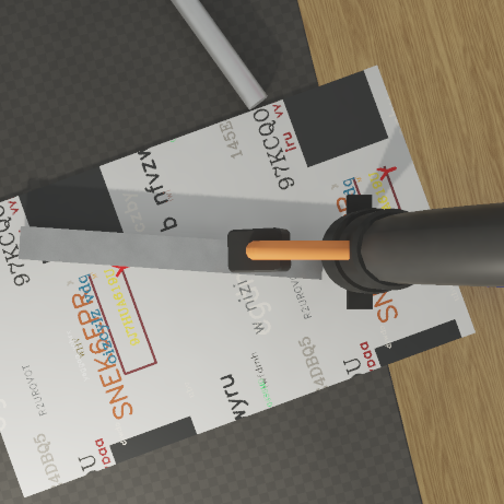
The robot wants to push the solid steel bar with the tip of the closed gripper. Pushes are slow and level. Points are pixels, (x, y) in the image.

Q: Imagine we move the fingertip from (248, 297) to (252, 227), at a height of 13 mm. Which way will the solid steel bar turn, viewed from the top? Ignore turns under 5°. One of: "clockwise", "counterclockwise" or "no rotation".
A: counterclockwise

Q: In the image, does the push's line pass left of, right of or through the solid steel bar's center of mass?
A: Right of it

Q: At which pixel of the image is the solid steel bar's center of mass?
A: (171, 253)

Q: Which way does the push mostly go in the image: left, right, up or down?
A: up
